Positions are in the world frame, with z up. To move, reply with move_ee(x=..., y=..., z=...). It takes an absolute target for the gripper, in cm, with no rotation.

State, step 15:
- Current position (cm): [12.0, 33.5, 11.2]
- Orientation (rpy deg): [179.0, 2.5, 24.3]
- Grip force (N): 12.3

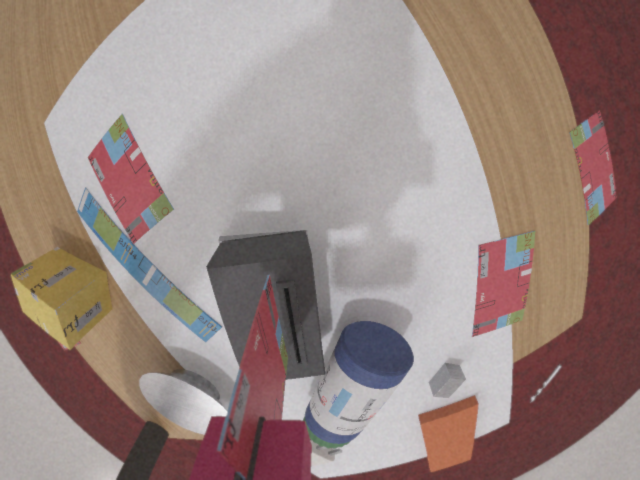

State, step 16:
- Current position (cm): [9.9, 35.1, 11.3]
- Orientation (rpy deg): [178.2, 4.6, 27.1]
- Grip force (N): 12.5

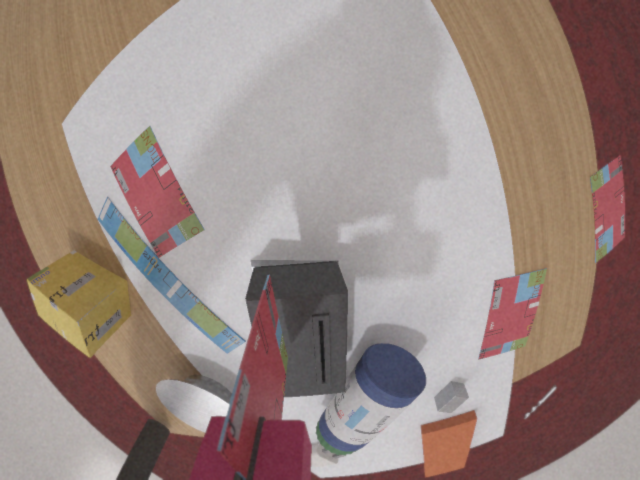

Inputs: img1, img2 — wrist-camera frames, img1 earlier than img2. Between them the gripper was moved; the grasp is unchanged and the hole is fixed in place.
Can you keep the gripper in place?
move_ee(x=9.9, y=35.1, z=11.3)
